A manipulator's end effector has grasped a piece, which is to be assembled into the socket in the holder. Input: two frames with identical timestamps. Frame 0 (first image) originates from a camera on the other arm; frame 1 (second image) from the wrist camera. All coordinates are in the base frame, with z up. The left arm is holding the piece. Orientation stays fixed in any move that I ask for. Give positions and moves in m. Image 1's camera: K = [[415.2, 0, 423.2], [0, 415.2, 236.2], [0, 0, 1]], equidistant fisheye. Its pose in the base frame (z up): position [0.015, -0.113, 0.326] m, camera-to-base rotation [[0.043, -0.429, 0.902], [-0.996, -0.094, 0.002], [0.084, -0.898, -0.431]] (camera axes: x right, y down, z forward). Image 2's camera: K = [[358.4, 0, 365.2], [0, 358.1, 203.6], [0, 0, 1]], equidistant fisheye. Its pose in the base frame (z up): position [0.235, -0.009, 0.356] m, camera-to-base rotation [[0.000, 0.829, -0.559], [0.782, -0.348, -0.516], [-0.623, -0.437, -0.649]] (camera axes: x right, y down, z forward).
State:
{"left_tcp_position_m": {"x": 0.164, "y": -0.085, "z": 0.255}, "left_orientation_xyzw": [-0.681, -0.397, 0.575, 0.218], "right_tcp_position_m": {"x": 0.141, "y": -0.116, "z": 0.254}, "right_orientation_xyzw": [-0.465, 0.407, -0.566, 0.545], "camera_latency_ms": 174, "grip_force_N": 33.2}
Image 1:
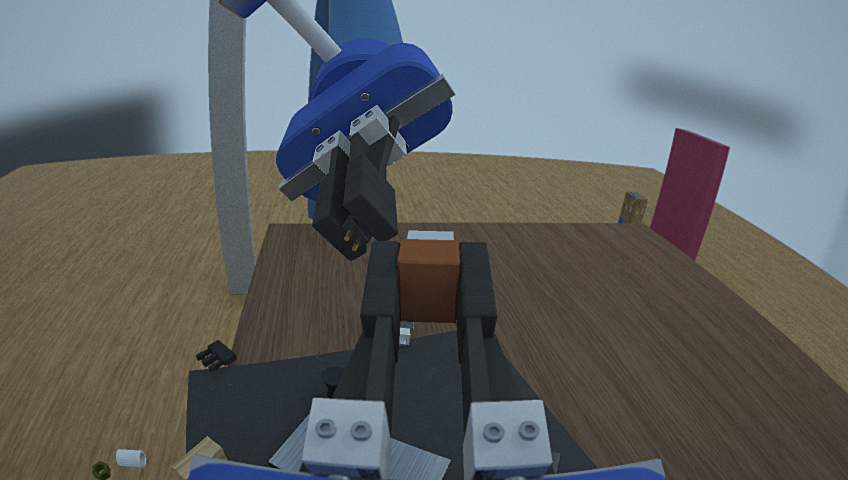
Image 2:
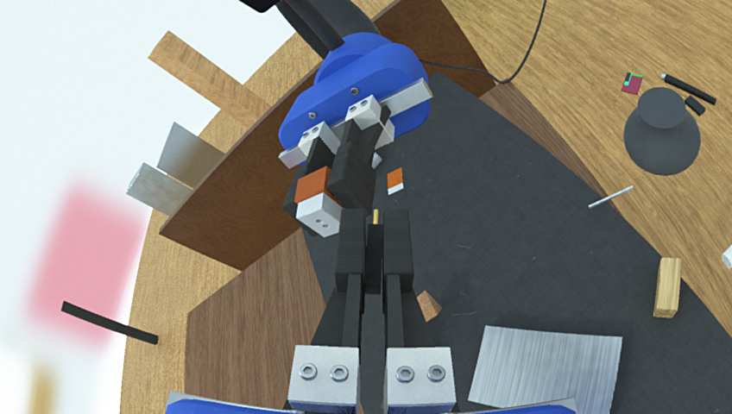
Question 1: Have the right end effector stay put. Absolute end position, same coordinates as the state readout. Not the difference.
{"x": 0.141, "y": -0.116, "z": 0.254}

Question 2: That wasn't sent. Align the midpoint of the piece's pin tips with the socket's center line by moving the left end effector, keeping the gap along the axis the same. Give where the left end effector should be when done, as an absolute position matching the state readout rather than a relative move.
{"x": 0.164, "y": -0.116, "z": 0.256}
